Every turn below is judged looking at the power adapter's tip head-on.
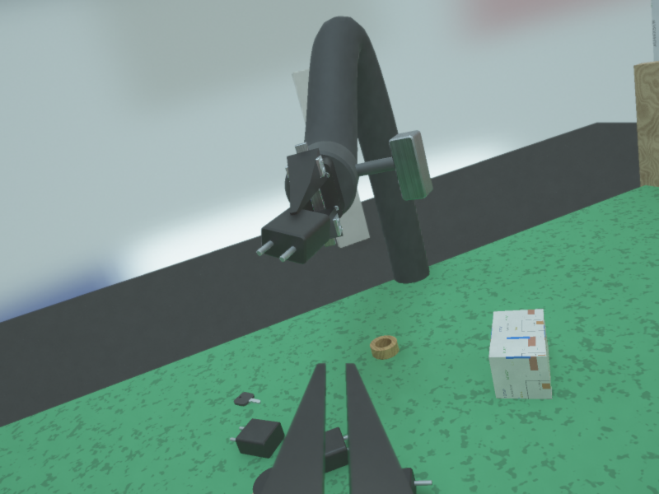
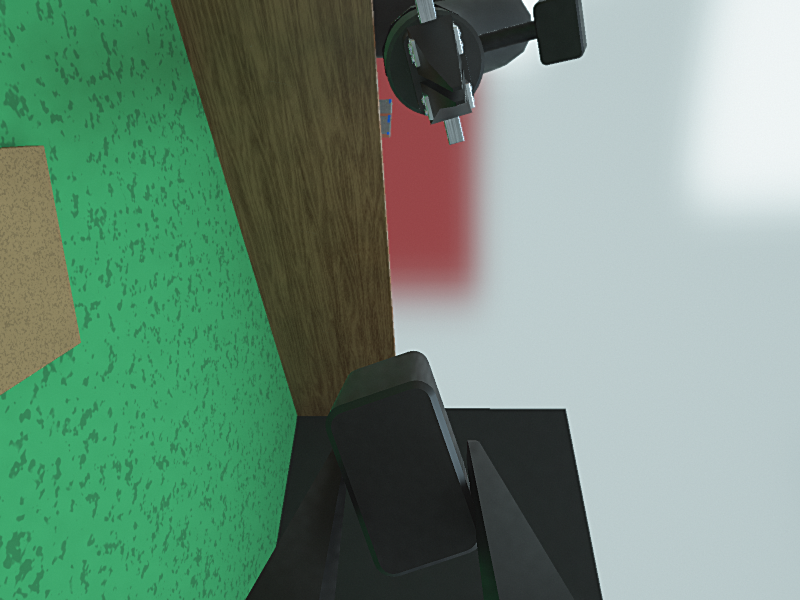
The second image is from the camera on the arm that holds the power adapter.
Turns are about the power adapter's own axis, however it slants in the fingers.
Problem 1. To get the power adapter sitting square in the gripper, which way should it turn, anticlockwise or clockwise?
anticlockwise
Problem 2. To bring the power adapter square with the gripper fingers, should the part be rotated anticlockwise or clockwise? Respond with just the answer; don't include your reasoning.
anticlockwise
